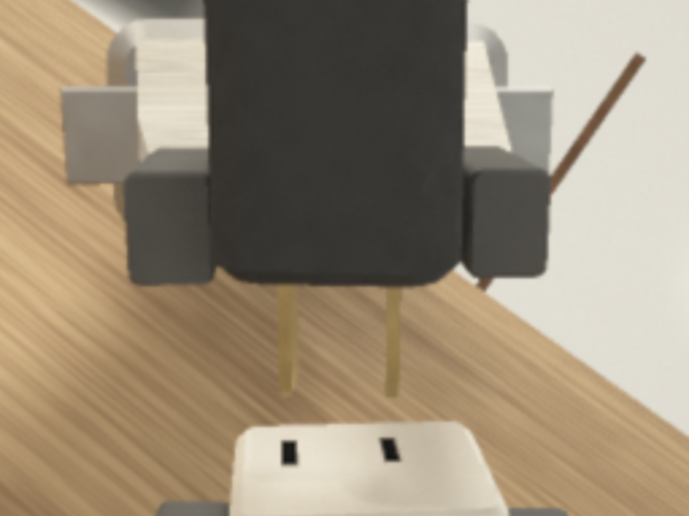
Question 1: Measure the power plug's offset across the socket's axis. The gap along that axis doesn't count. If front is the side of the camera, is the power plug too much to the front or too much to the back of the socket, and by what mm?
Too much to the front, 2 mm.

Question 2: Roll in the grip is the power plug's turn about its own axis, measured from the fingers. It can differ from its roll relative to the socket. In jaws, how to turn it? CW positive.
-9°

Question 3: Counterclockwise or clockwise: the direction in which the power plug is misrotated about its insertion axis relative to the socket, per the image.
clockwise
